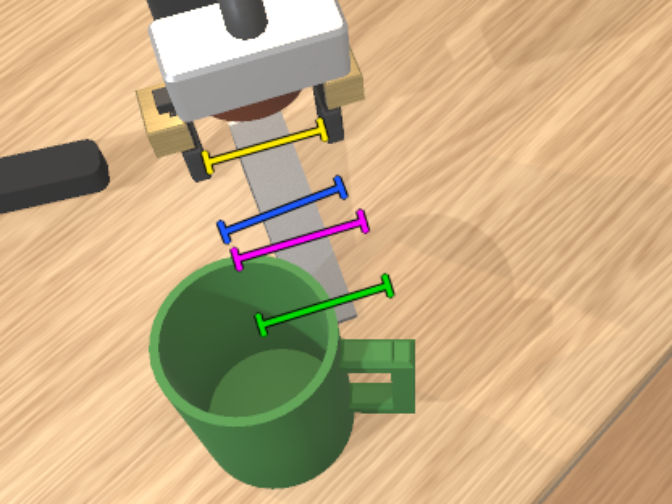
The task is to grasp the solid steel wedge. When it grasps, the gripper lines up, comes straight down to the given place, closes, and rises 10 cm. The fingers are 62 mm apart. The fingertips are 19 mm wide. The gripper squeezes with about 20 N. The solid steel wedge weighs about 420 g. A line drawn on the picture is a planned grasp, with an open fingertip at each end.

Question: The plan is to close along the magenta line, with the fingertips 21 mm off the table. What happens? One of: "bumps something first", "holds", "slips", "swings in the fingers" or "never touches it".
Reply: never touches it
